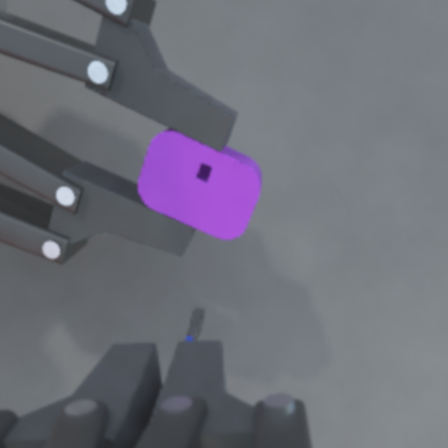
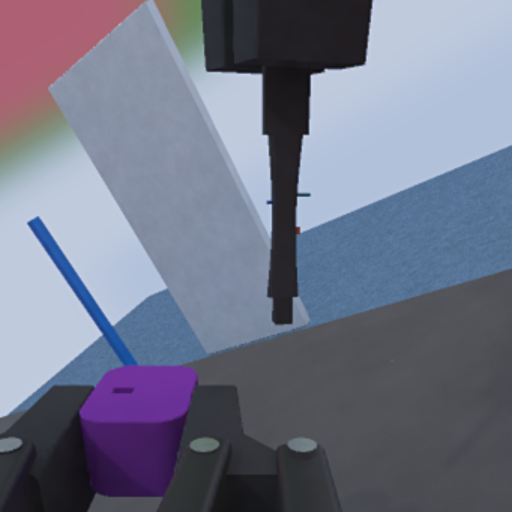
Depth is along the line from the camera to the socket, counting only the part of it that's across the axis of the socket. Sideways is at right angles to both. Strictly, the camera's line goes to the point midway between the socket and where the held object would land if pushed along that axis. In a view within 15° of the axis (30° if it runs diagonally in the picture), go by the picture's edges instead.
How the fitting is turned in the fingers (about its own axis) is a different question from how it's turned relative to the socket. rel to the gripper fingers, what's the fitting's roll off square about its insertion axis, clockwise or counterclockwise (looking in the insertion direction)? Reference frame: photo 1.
clockwise

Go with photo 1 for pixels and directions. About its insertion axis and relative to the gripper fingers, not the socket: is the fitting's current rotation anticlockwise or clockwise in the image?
clockwise

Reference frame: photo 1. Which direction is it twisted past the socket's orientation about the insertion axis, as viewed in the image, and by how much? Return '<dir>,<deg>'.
counterclockwise,13

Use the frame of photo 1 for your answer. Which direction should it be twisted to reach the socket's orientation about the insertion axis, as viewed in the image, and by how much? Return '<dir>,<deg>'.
clockwise,13

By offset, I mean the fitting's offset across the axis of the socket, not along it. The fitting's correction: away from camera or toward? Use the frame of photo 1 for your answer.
Toward the camera.

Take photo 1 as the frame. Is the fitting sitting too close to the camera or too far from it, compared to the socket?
Too far

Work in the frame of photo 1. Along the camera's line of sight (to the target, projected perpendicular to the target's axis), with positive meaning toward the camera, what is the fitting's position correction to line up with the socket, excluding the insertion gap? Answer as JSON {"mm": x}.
{"mm": 31.8}
